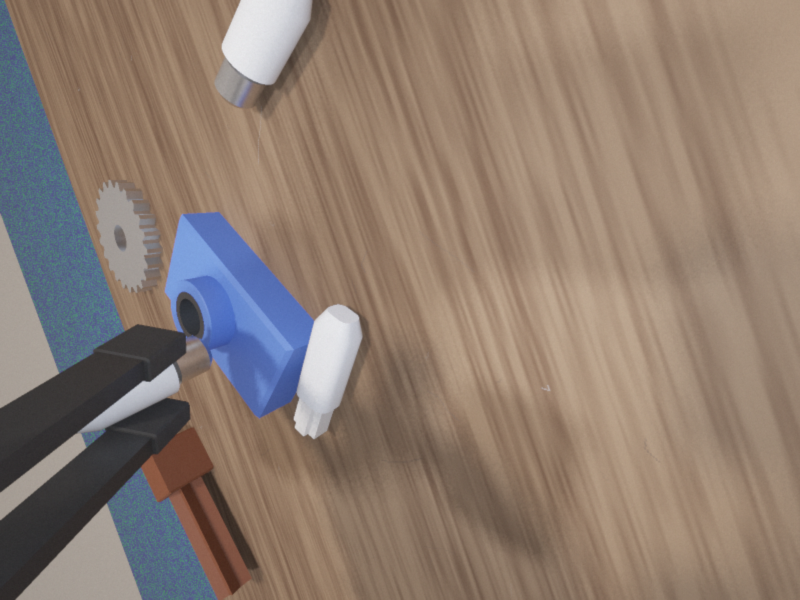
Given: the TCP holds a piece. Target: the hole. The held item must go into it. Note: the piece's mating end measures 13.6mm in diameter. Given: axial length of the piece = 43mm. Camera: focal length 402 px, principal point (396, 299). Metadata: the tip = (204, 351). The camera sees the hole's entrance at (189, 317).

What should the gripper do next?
Tilt the piece's tail end 5.7 deg up in the image and 2.5 deg towards the camera, pivoting on its tip. Move the piece 0.0133 m up in the image and 0.0085 m away from the camera. Then push it straight in.
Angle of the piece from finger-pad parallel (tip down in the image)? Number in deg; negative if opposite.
-6.2
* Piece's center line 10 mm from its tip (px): (176, 363)
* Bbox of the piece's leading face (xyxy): [196, 338, 212, 363]
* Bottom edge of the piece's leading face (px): (209, 363)
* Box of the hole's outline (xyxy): [179, 298, 200, 335]
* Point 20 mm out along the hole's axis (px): (130, 332)
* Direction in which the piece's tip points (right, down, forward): [0.59, -0.32, 0.74]
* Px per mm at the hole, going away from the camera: 1.3
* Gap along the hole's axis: 0.0026 m
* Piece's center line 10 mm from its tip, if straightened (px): (176, 360)
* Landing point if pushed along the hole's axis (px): (211, 348)
